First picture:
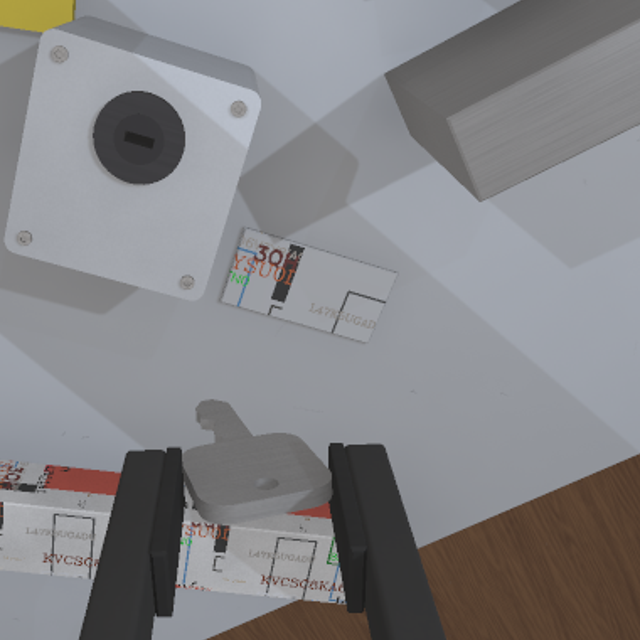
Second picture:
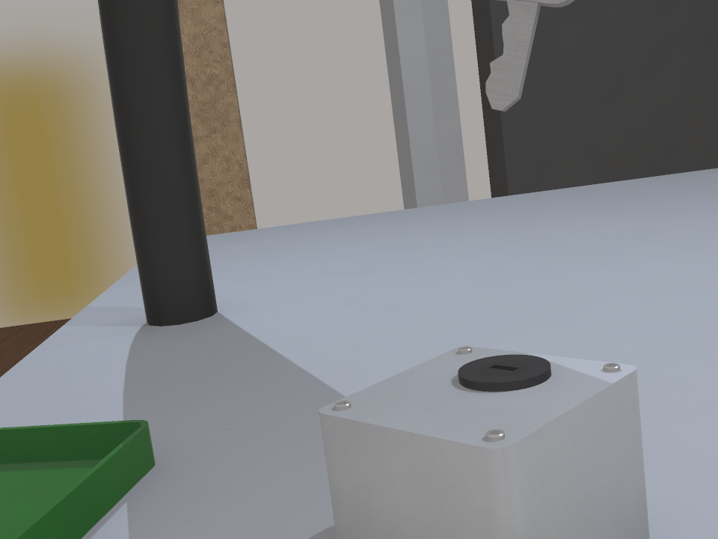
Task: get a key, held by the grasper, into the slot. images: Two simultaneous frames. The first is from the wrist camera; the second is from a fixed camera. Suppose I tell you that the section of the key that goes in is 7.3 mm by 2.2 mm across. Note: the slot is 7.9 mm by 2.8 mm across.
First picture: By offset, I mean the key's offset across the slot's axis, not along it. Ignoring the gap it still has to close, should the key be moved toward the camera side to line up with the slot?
Yes
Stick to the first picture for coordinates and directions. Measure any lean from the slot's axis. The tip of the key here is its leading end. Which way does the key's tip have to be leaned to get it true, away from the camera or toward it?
Toward
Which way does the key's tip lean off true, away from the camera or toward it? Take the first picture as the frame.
Away
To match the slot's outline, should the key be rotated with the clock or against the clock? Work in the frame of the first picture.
with
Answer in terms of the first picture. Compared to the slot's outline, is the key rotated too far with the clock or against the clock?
against
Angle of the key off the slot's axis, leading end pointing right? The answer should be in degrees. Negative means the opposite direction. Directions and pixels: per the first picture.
-12.8
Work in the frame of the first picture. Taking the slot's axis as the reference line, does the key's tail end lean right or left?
right
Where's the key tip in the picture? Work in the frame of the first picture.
[207, 405]
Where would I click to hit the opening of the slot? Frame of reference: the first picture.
[139, 139]
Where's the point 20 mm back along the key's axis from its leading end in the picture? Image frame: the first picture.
[233, 444]
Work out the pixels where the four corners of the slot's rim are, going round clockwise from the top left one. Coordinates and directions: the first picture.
[125, 130], [154, 139], [152, 149], [123, 140]
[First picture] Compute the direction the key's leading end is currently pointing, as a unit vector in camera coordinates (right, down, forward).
[-0.28, -0.25, 0.93]
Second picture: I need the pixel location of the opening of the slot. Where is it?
[503, 367]
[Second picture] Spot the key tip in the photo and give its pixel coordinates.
[498, 110]
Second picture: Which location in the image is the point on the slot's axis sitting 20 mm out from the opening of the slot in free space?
[496, 293]
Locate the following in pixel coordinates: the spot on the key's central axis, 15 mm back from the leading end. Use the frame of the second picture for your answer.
[514, 34]
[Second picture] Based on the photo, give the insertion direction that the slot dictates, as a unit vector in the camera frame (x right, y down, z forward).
[0.13, 0.98, 0.17]
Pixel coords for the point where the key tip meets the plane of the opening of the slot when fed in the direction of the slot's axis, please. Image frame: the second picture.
[529, 427]
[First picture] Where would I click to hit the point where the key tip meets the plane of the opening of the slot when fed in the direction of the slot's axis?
[213, 280]
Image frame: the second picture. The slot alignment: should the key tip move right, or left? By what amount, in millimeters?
5 mm left
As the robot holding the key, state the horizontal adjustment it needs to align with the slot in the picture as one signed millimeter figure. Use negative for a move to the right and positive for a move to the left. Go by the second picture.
+5 mm
